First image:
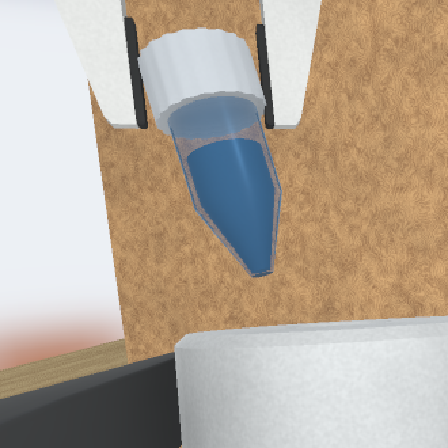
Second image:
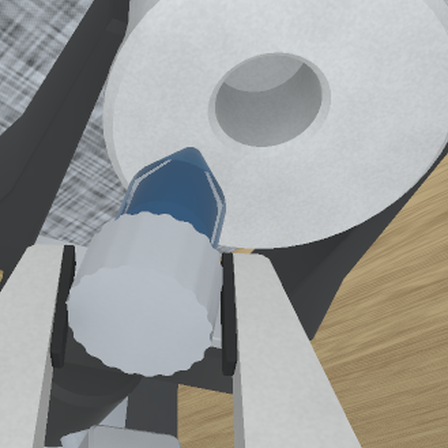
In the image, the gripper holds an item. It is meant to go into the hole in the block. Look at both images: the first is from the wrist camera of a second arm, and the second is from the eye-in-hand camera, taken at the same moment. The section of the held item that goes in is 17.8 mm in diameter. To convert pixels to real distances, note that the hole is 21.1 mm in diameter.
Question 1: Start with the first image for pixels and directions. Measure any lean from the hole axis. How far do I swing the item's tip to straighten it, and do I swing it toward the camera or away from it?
6.5°, away from the camera
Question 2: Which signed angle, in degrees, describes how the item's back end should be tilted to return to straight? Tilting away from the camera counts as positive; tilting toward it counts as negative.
-6.5°
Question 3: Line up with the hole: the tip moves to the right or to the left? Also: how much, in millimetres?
right, 15 mm
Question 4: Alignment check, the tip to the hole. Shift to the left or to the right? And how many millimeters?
right, 15 mm
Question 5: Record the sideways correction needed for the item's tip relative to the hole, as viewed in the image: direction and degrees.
Left, 13.0°
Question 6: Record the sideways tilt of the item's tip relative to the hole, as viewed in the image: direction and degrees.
Right, 13.0°
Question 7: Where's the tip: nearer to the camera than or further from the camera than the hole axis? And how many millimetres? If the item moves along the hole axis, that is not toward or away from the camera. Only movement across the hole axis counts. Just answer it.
nearer, 5 mm
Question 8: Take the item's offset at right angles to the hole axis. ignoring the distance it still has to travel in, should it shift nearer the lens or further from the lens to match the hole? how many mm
further from the lens, 5 mm
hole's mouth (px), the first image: (339, 324)
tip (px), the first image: (262, 274)
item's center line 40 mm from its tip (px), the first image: (205, 90)
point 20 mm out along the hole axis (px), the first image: (333, 233)
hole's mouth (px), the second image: (268, 108)
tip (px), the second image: (190, 157)
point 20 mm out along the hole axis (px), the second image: (280, 176)
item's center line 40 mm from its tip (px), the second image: (147, 293)
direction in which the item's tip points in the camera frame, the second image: [0.21, -0.70, 0.68]
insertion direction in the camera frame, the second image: [0.00, -0.81, 0.59]
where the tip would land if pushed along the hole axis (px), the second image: (188, 120)
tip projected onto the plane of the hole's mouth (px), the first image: (266, 328)
